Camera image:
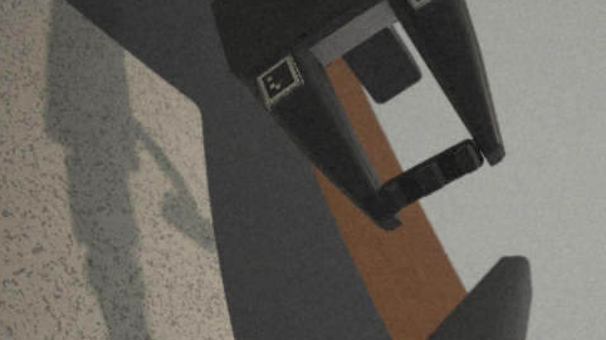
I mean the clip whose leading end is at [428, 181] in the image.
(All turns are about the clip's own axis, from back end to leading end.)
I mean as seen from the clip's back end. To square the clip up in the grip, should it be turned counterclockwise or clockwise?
clockwise

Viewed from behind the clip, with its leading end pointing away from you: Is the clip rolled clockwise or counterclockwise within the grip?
counterclockwise

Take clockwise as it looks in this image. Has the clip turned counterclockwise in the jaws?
no

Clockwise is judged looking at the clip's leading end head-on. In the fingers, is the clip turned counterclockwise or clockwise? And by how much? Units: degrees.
clockwise, 5°
